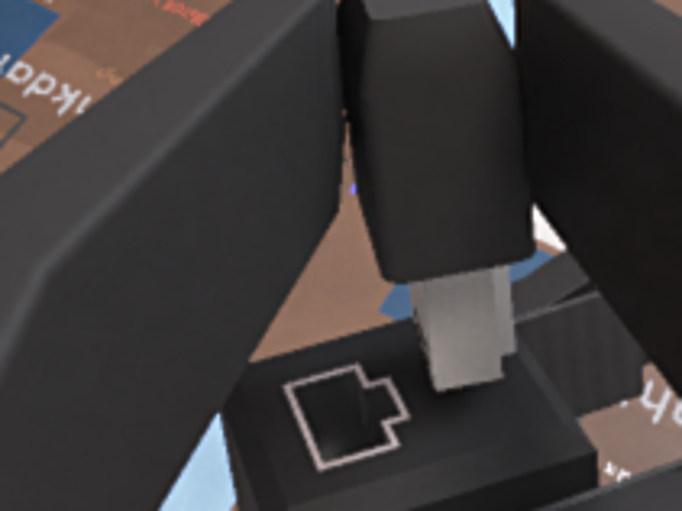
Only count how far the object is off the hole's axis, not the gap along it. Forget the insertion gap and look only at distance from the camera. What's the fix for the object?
Move it toward the camera.
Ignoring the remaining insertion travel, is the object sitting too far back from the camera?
Yes.
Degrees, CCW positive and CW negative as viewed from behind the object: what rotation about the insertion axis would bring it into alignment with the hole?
8°
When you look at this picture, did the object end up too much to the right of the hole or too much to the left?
right
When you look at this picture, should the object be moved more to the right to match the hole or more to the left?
left
